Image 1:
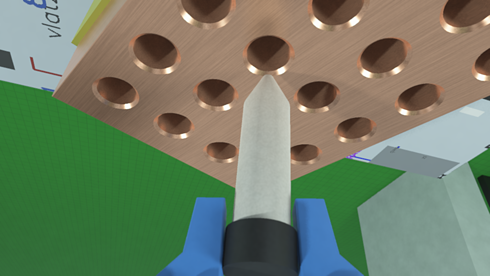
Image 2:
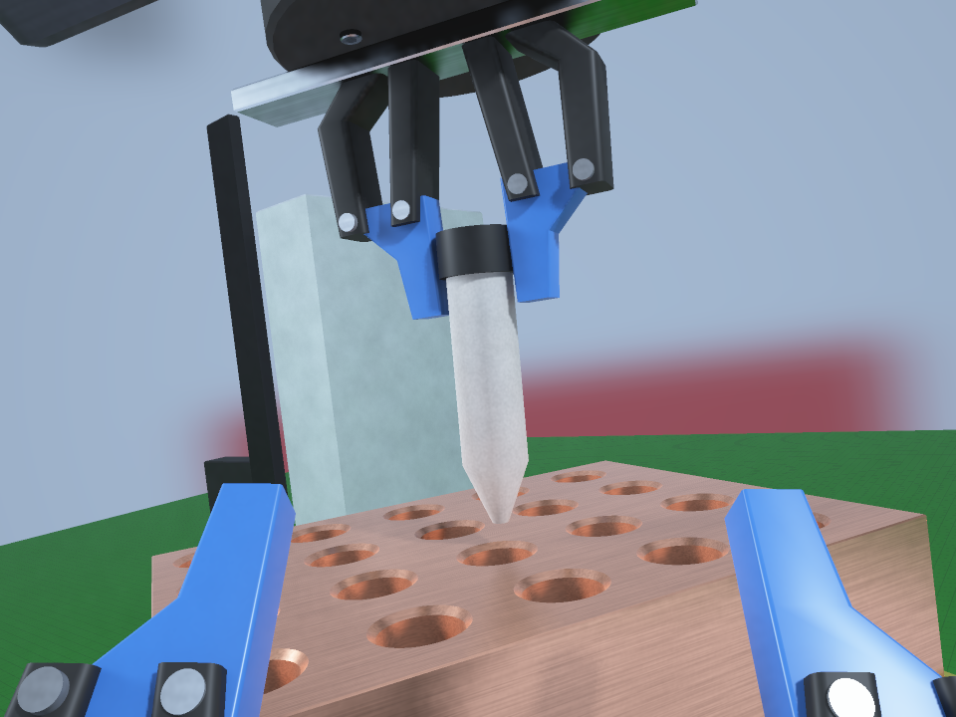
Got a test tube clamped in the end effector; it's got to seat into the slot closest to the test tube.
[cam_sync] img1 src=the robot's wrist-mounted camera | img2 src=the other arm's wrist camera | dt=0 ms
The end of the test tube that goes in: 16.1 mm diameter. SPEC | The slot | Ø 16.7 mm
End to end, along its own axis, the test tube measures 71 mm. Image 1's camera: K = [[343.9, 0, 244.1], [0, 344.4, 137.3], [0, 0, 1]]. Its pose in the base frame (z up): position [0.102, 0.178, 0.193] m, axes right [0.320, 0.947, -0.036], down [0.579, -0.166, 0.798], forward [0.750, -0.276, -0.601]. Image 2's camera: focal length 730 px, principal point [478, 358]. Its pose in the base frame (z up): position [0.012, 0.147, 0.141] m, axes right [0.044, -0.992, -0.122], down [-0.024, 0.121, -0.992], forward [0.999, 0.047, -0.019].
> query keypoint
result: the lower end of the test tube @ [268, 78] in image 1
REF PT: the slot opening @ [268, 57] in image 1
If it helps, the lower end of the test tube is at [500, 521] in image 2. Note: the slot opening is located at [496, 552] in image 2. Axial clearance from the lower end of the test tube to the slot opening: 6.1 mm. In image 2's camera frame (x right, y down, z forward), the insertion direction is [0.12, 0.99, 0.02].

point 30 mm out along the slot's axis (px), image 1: [269, 118]
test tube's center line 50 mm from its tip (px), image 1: [262, 199]
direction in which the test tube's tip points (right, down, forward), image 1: [0.07, -0.80, 0.60]
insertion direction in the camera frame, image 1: [0.04, -0.80, 0.60]
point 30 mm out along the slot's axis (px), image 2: [481, 427]
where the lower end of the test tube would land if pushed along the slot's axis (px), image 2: [503, 546]
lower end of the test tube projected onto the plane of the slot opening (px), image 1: [267, 67]
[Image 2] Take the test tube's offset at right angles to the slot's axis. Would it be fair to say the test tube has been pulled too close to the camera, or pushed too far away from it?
pushed
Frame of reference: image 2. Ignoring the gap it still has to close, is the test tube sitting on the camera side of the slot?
No
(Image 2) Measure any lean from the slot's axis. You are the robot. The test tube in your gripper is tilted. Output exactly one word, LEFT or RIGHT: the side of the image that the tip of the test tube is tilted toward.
LEFT
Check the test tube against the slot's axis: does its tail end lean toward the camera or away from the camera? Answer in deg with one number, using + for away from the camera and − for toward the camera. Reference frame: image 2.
-1
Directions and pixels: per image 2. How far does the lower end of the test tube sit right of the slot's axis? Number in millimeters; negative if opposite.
1.8
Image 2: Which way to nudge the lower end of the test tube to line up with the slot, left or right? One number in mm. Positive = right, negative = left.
-1.8
